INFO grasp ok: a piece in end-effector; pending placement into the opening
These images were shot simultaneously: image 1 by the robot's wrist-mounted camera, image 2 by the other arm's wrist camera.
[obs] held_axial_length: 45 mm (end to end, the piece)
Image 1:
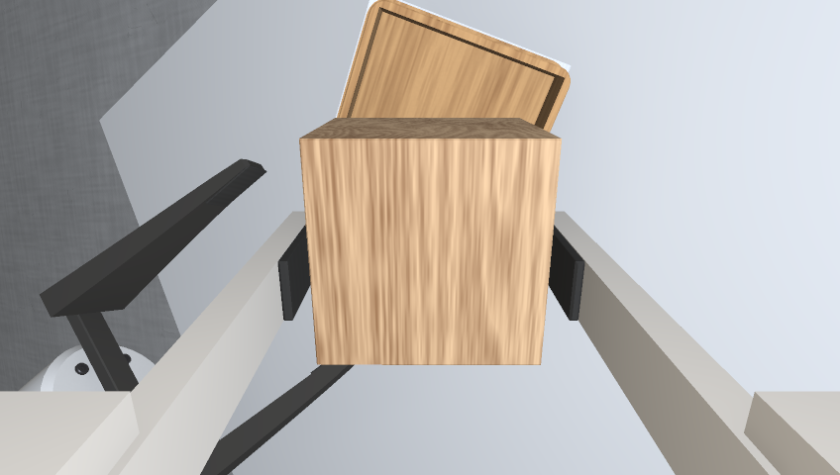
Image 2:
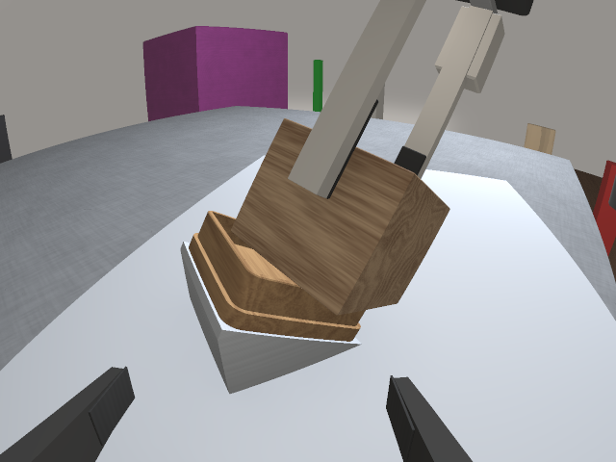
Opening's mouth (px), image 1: (439, 138)
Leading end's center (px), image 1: (426, 205)
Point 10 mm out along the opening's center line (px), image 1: (441, 142)
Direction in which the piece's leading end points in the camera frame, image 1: [0.00, -0.32, 0.95]
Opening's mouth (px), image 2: (286, 253)
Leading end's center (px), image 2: (319, 270)
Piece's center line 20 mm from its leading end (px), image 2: (343, 225)
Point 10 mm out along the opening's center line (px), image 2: (297, 233)
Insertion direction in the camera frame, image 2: [-0.44, 0.87, 0.20]
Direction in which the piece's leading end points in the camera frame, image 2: [-0.44, 0.87, 0.20]
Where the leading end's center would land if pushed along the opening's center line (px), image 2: (315, 278)
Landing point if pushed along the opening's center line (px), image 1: (426, 202)
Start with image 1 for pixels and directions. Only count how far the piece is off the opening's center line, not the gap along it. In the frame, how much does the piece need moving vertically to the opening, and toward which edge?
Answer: 20.0 mm, toward the top edge
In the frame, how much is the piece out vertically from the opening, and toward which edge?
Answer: 20.0 mm, toward the bottom edge
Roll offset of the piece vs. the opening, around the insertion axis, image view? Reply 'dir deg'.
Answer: ccw 19.4
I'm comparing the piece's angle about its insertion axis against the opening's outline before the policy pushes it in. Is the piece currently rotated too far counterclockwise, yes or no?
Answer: Yes.
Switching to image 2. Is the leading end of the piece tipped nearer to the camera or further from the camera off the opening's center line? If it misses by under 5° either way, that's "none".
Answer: none
